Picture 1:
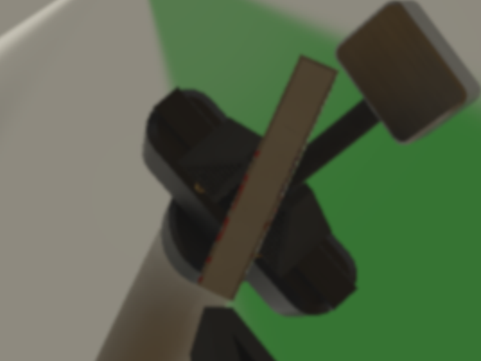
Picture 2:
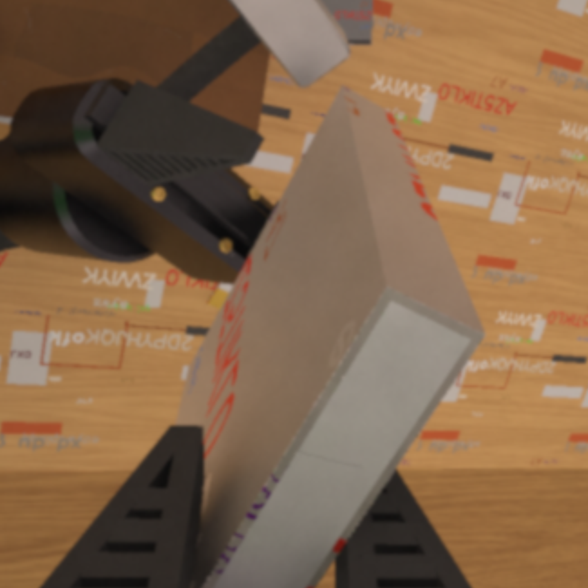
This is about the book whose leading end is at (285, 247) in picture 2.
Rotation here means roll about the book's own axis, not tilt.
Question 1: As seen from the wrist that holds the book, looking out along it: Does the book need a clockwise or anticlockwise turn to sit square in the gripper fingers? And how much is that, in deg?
24 degrees anticlockwise
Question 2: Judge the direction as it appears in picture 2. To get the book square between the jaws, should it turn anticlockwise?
Yes
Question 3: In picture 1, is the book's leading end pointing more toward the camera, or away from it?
Toward
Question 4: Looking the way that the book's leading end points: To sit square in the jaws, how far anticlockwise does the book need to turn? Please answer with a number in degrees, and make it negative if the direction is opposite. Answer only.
24
